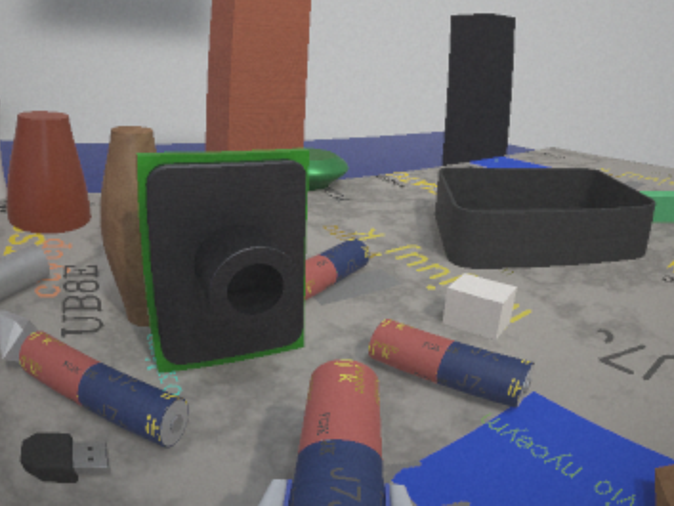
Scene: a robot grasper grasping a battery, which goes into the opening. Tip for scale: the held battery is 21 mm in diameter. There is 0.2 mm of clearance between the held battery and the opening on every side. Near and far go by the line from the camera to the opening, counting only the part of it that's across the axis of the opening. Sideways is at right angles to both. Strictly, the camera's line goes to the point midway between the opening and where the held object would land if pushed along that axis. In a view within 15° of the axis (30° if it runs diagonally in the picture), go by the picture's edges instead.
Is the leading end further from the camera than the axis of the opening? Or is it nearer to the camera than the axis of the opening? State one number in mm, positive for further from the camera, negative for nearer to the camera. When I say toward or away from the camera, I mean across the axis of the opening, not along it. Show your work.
Leading end at [344, 383], opening at [255, 289]
Gap along the axis ≈ 42.1 mm
Pushed straight in, it lands at [286, 319]
Its miss has a component of 41.7 px further from the camera
Scale that way ≈ 2.13 px/mm
Offset = 41.7 / 2.13 = 19.6 mm
So: 19.6

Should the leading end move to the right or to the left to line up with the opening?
Left

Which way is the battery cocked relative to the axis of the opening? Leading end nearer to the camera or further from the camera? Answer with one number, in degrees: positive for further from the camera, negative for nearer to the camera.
18
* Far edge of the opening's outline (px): [270, 308]
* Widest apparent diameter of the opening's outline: 59 px
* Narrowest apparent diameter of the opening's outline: 48 px
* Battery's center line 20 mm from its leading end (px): [341, 427]
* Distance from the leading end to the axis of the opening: 19.7 mm
